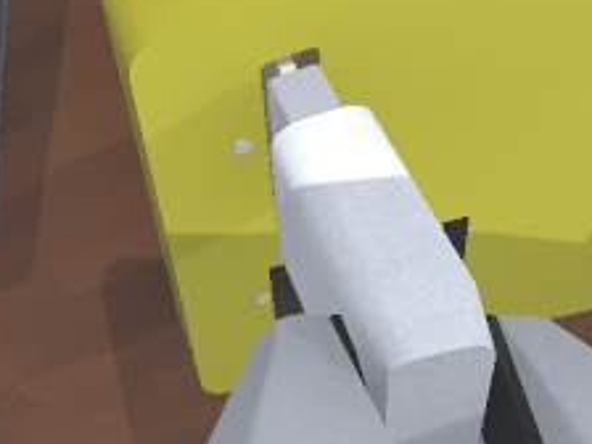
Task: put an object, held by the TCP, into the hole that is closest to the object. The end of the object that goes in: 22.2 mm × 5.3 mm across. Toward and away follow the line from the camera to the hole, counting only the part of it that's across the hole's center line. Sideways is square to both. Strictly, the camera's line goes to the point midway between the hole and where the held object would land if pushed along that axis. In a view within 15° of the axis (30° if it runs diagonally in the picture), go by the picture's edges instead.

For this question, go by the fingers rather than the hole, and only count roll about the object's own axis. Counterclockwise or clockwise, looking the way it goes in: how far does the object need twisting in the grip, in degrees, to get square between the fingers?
clockwise, 26 degrees
